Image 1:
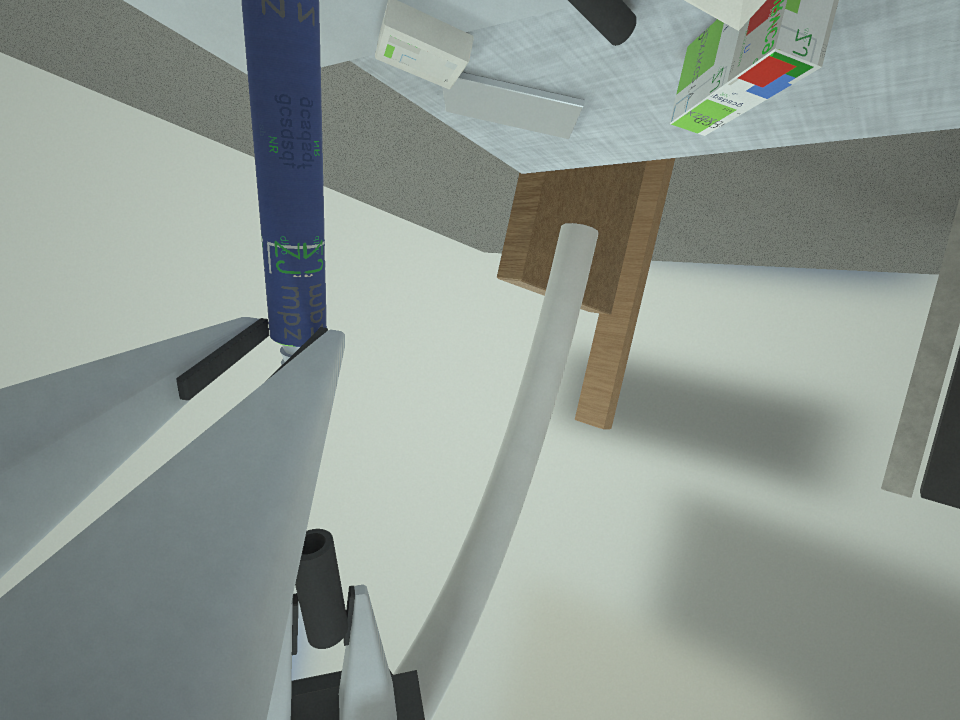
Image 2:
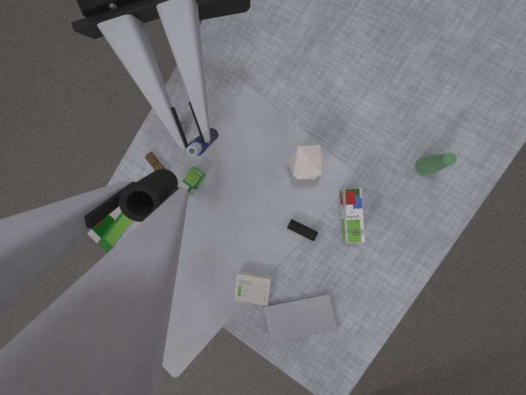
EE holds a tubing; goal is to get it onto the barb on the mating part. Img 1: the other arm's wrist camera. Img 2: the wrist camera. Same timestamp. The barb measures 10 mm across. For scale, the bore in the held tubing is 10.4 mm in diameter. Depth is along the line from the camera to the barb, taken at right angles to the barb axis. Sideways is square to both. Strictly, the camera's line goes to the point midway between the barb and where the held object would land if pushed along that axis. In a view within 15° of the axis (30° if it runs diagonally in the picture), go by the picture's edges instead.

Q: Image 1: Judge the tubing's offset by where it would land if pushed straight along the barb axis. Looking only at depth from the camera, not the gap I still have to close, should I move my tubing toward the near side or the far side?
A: Toward the near side.
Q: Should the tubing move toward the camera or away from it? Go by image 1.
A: toward
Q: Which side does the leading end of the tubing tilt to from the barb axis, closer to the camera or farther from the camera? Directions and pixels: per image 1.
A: Farther
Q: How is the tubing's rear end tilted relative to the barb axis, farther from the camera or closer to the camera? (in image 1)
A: Closer
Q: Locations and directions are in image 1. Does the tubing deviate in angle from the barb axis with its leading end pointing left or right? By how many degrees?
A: 6° left
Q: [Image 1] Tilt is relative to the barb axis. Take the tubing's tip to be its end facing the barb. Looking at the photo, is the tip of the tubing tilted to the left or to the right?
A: To the left.
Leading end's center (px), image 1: (310, 543)
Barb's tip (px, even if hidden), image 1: (301, 385)
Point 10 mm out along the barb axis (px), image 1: (303, 414)
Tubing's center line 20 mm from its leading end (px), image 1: (318, 584)
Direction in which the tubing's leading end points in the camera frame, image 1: [-0.01, -0.92, -0.38]
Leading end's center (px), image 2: (163, 182)
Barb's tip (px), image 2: (192, 151)
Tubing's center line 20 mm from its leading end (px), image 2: (154, 190)
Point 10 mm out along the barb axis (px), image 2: (189, 153)
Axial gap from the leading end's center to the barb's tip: 69 mm
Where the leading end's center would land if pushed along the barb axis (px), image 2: (191, 156)
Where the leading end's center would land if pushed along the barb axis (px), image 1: (301, 377)
